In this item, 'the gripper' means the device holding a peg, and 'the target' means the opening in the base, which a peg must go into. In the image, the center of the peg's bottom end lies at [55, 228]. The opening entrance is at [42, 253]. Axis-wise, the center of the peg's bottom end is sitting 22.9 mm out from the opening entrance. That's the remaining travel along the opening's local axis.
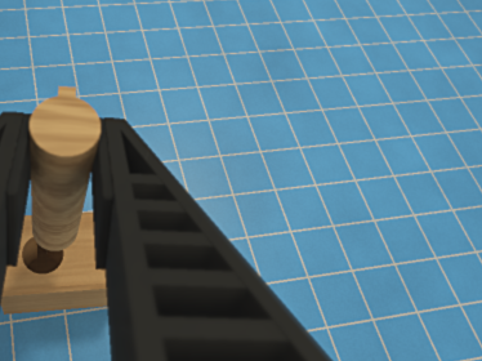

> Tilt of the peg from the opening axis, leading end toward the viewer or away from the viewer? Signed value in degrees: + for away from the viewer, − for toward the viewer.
2
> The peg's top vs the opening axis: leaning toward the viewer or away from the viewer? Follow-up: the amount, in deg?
toward, 2°
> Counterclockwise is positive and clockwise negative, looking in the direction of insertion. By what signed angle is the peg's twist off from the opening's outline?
-6°
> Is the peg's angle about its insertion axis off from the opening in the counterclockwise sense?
No.
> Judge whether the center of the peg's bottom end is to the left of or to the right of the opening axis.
right
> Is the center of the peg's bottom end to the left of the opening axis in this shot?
no
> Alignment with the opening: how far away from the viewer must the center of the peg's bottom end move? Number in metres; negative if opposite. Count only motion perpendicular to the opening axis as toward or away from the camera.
0.000
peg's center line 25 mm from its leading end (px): [58, 197]
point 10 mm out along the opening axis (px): [42, 243]
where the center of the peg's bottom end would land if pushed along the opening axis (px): [54, 252]
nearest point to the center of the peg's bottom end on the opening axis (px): [42, 229]
